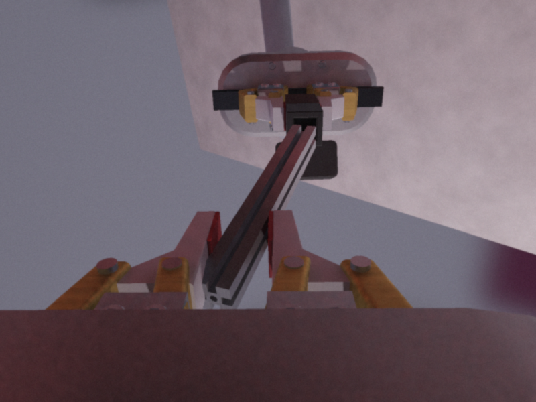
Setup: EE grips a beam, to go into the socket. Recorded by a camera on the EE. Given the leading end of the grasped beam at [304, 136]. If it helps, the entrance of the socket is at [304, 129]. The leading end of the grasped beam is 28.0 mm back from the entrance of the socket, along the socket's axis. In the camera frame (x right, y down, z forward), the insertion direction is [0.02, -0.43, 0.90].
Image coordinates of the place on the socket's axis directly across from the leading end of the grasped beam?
[309, 145]
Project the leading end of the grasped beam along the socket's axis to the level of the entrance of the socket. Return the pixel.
[300, 120]
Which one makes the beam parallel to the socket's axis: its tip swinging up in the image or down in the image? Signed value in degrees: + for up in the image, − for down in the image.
-12.2
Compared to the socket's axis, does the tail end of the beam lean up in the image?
No
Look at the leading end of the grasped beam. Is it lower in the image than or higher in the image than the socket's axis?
Higher
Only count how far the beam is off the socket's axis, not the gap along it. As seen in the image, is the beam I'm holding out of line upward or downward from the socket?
upward
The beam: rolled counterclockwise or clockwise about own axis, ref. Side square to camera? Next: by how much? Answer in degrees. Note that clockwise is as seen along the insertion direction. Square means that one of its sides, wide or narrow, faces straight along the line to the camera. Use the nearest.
Counterclockwise, 26.3°
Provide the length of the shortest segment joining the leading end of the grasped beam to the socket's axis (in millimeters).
4.8 mm
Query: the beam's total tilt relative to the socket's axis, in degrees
21.7°
